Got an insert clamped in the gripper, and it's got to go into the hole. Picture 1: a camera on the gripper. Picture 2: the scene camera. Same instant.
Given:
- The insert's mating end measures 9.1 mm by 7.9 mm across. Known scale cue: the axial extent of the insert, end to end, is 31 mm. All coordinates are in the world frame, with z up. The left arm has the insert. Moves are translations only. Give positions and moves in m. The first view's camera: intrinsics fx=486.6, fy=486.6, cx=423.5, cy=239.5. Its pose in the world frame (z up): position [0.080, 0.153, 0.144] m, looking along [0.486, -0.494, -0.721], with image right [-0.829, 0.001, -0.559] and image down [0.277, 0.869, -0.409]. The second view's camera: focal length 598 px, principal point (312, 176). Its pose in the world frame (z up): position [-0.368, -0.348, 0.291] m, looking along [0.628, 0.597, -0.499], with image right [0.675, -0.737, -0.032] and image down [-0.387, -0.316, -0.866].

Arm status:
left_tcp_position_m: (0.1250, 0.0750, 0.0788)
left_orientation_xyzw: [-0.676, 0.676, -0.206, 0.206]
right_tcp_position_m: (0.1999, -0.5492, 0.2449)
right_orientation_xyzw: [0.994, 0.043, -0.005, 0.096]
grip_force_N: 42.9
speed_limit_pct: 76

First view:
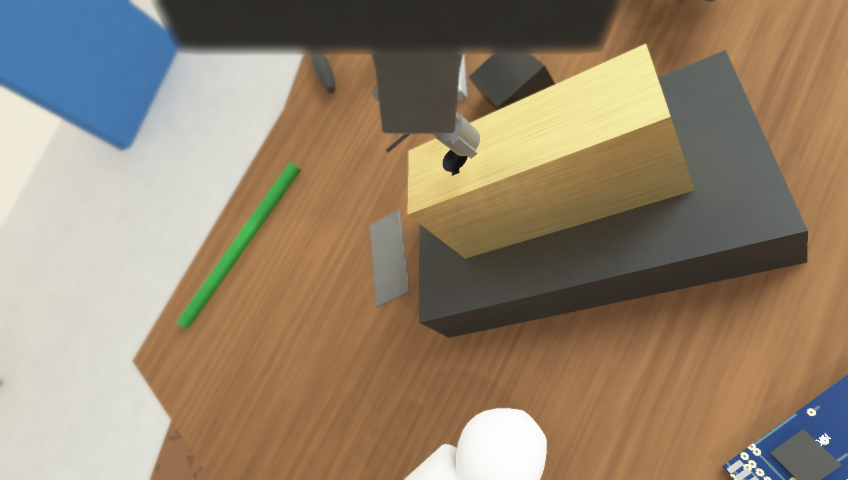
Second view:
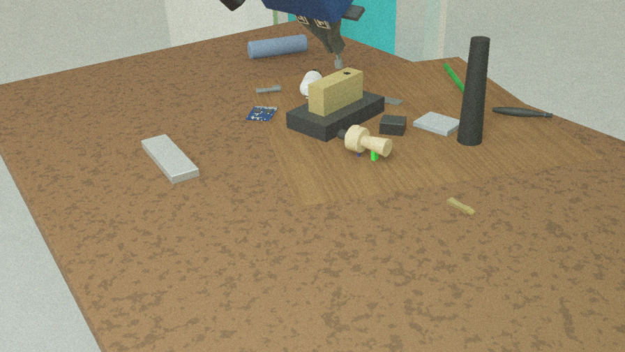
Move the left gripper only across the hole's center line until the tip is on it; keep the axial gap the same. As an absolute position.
(0.1331, 0.0713, 0.0788)
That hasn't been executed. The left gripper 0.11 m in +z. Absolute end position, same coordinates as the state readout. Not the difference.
(0.1250, 0.0750, 0.1888)
